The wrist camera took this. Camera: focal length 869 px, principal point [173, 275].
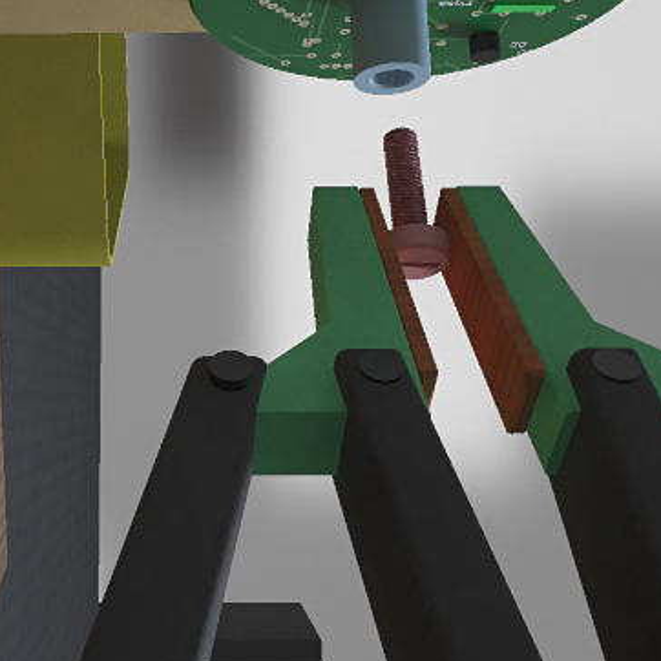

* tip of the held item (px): [399, 137]
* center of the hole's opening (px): [391, 79]
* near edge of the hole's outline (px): [391, 71]
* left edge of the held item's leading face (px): [382, 139]
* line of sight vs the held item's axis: 51°
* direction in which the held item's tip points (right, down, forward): [0.04, -0.86, 0.50]
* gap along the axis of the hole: 10.2 mm
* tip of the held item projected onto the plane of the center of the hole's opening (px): [395, 72]
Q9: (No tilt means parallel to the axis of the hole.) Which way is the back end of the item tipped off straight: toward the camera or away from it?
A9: The back end is tipped toward the camera.
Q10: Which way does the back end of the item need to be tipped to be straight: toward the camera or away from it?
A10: The back end needs to be tipped away from the camera.
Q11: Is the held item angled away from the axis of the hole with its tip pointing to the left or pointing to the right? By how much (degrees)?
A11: left, 2°
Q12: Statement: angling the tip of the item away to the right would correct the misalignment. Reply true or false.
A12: true
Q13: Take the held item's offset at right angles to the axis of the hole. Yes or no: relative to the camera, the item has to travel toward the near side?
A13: No
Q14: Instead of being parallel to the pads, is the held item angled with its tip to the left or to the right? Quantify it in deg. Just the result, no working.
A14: right, 2°
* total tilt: 18°
